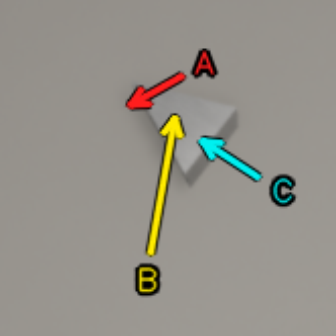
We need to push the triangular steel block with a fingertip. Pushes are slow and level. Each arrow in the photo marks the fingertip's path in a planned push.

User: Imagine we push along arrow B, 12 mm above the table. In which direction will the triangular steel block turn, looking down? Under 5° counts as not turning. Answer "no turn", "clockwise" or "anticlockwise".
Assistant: clockwise
